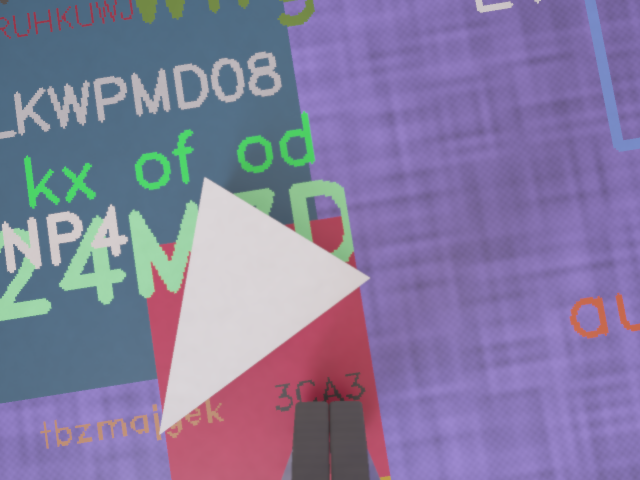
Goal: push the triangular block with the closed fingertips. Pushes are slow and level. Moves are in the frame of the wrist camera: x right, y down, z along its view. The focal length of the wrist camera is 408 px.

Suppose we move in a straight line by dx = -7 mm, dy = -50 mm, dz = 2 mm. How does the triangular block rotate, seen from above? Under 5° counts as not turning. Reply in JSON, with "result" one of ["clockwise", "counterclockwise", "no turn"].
{"result": "counterclockwise"}

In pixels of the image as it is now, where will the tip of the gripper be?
(305, 240)

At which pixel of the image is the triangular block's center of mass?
(251, 292)
